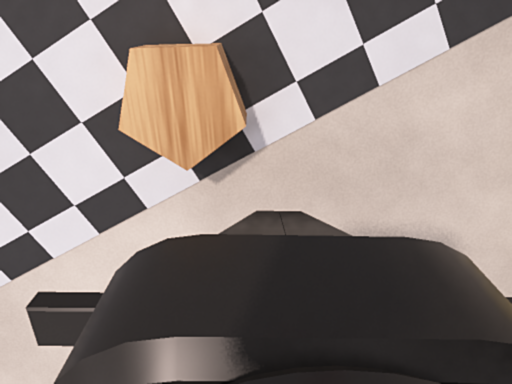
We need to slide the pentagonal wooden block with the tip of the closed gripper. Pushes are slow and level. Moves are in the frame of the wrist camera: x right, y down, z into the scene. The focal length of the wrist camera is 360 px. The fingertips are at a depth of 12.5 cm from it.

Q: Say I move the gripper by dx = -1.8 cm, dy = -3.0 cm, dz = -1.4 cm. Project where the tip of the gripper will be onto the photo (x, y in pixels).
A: (223, 123)

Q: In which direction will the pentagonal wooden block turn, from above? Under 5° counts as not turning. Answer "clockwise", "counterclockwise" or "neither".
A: counterclockwise

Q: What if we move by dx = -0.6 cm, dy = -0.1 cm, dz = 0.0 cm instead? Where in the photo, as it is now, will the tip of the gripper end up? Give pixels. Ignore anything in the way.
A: (260, 215)

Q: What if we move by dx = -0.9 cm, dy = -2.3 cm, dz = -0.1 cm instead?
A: (252, 152)
